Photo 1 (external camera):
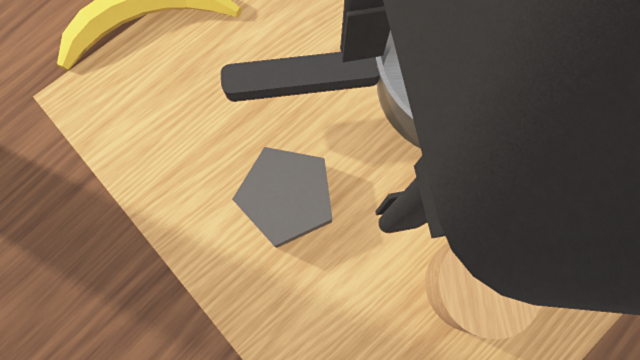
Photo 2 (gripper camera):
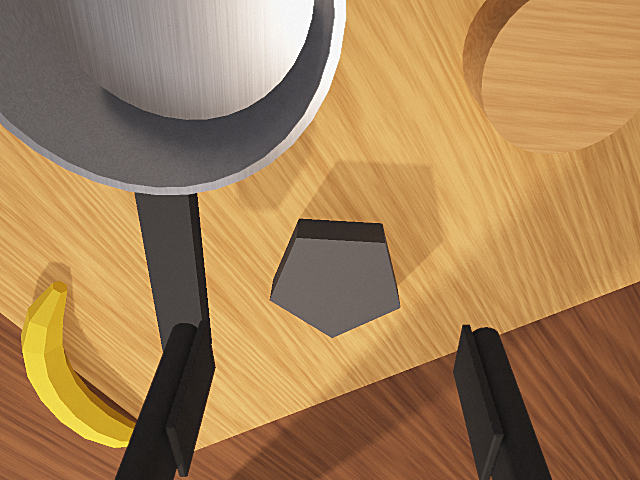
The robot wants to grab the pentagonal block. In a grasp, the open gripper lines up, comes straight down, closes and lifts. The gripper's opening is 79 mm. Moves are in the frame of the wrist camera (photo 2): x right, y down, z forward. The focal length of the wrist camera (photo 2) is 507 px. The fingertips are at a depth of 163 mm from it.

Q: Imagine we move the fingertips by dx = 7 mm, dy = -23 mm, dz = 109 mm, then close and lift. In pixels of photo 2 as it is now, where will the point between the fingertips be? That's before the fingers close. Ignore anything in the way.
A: (341, 261)

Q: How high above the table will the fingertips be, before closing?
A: 11 mm

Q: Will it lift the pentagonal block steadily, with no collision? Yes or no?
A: Yes
